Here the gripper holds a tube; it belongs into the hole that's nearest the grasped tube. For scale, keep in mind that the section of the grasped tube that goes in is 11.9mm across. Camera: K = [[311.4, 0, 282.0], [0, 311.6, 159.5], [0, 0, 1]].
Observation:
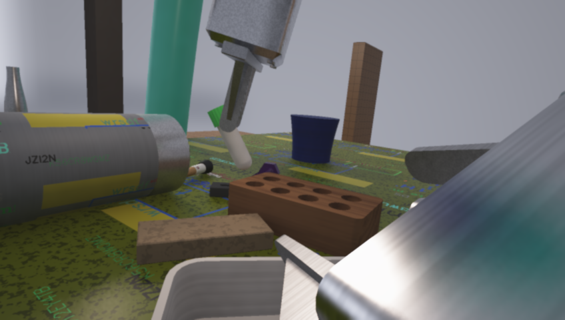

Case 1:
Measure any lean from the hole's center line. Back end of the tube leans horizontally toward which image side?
Left

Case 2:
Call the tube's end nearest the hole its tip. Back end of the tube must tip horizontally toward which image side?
Right

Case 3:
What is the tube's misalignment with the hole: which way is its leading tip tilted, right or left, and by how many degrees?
Right, 28.9 degrees

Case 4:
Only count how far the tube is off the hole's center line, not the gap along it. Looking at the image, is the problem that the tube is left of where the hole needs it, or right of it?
It's left of it.
